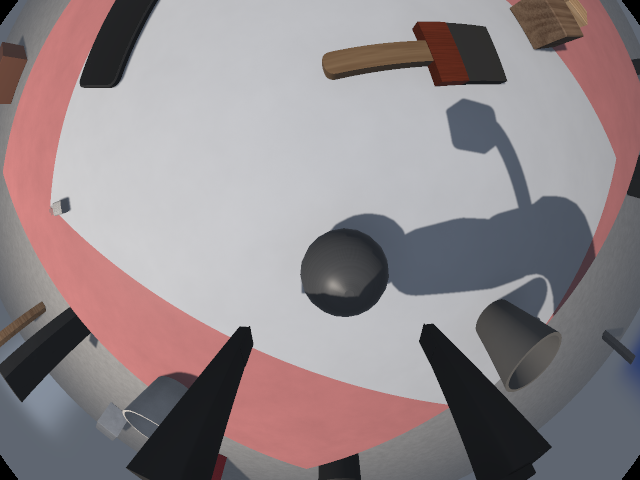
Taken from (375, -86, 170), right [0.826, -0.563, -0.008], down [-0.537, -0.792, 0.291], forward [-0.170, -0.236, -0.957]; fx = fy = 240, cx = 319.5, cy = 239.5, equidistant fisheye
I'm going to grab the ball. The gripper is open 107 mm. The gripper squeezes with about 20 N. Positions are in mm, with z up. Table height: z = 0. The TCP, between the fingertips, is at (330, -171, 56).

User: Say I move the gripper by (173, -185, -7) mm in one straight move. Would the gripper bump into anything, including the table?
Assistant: Yes.

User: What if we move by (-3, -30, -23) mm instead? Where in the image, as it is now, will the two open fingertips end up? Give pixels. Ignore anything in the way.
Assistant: (282, 344) and (420, 339)

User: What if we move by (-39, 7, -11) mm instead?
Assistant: (212, 337) and (361, 343)
